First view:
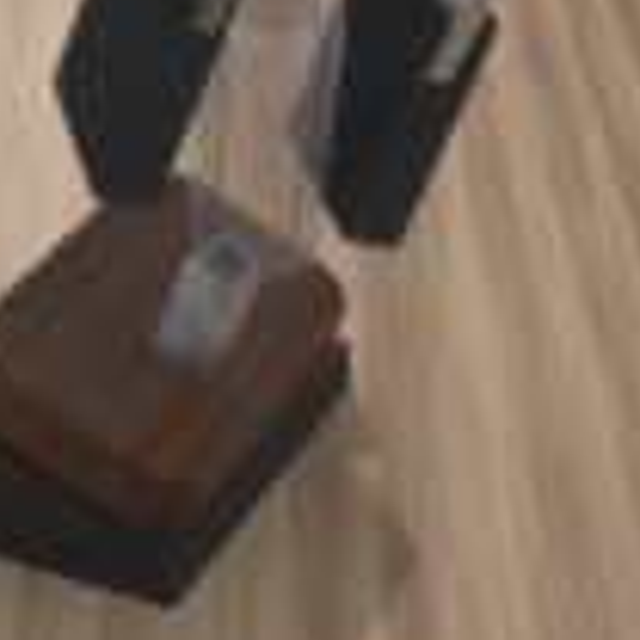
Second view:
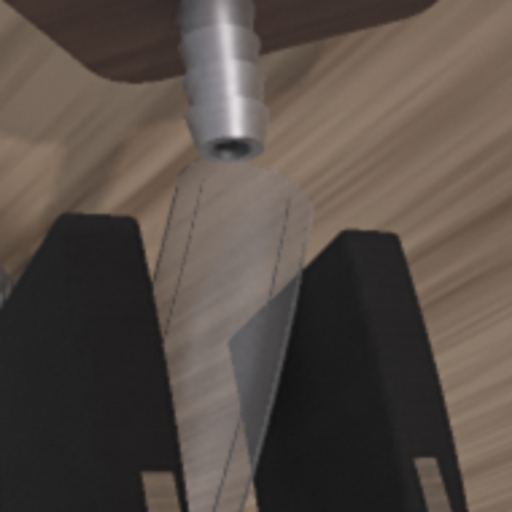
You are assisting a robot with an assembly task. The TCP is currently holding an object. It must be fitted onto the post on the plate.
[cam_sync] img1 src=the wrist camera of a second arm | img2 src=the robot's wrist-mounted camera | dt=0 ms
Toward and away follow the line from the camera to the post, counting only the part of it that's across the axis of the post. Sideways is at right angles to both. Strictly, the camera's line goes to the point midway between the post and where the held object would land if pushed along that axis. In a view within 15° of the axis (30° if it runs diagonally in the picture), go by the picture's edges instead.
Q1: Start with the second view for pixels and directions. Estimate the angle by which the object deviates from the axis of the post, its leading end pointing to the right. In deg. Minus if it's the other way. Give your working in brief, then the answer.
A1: Leading end at (245, 195)
20 mm back along its center line: (201, 380)
If it were straight, that would be at (253, 391)
The difference has a component of 51.7 px to the left
At about 9.87 px/mm, that's 51.7 / 9.87 = 5.2 mm
Its back end leans asin(5.2 / 20) = 15° that way, so its leading end points to the right
So: 15
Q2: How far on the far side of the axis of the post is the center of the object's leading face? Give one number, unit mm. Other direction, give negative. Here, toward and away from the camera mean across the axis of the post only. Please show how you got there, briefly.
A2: The second view: leading end at (245, 195), post at (230, 150)
The first view: leading end at (254, 234), post at (230, 258)
Let g be the gap along the axis, d the offset away from the second view's camera, and s the offset to the right in the second view
s ≈ 1.1 mm
In the second view it looks 4.6 mm out along the axis: 0.92 g + 0.38 d = 4.6
In the first view it looks 1.3 mm across the axis (right is positive): 0.86 d + 0.51 s = 1.3
Solving: g = 4.6 mm, d = 0.9 mm
So: 0.9
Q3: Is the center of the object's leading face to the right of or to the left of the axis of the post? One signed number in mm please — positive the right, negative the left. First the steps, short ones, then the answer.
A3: Leading end at (245, 195), post at (230, 150)
Gap along the axis ≈ 4.7 mm
Pushed straight on, it lands at (241, 152)
Its miss has a component of 10.5 px to the right
Scale that way ≈ 9.19 px/mm
Offset = 10.5 / 9.19 = 1.1 mm
So: 1.1
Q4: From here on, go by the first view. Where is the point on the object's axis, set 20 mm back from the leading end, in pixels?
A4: (264, 118)
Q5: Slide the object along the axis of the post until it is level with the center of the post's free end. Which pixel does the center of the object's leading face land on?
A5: (241, 260)
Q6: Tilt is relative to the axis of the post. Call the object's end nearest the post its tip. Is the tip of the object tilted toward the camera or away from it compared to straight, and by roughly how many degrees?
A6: Away from the camera, 10°
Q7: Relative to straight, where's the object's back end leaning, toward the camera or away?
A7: It's leaning toward the camera.
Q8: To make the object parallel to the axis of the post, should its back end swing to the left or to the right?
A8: Right
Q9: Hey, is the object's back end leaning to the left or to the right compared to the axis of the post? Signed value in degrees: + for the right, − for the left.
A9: -13
